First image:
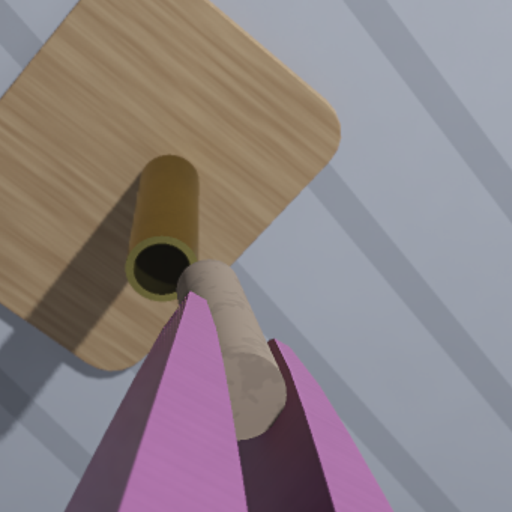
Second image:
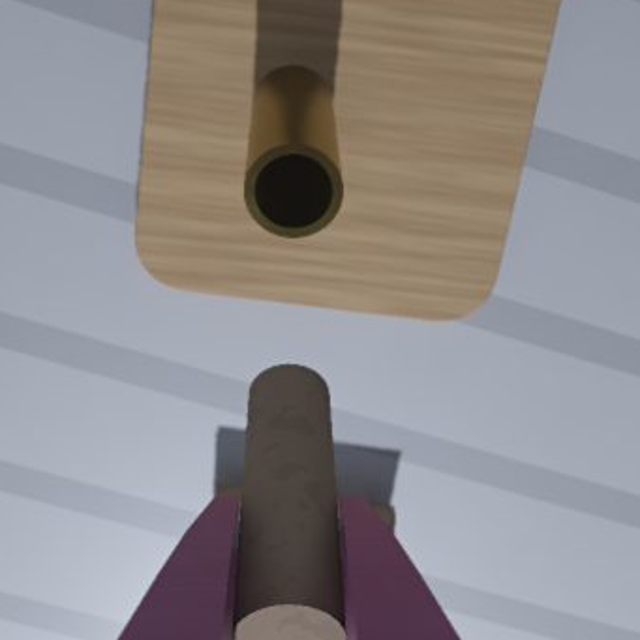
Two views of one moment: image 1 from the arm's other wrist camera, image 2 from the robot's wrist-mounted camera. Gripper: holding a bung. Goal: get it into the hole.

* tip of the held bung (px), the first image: (208, 289)
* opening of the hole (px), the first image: (162, 269)
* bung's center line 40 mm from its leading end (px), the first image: (235, 383)
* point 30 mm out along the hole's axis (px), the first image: (156, 338)
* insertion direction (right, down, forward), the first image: [-0.03, -0.35, 0.94]
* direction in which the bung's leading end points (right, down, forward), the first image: [-0.12, -0.21, 0.97]
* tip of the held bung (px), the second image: (289, 395)
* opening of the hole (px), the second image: (293, 191)
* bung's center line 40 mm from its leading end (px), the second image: (289, 612)
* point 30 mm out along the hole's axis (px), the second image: (294, 262)
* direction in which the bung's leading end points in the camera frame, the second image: [0.00, -0.58, 0.81]
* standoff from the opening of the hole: 37.3 mm
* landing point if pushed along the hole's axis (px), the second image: (289, 289)
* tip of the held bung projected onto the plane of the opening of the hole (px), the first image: (207, 210)
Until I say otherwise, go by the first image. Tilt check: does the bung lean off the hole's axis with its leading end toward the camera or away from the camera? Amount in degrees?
away, 8.8°
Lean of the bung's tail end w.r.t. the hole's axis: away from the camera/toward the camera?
toward
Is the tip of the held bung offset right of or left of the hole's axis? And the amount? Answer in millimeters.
right, 9.8 mm
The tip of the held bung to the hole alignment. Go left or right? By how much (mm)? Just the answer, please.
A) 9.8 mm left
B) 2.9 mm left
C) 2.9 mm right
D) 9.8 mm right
A
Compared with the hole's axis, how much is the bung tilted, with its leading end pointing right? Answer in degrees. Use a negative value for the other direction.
-5.1
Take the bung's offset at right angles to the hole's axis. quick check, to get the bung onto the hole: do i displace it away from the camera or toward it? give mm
away from the camera, 15.4 mm
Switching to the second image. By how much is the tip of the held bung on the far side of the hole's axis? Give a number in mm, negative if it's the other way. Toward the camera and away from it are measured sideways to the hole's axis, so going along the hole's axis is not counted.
18.2
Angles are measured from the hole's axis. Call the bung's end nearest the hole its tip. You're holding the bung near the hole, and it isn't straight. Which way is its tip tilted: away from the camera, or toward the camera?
toward
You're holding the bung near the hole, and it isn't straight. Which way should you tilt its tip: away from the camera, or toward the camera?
away
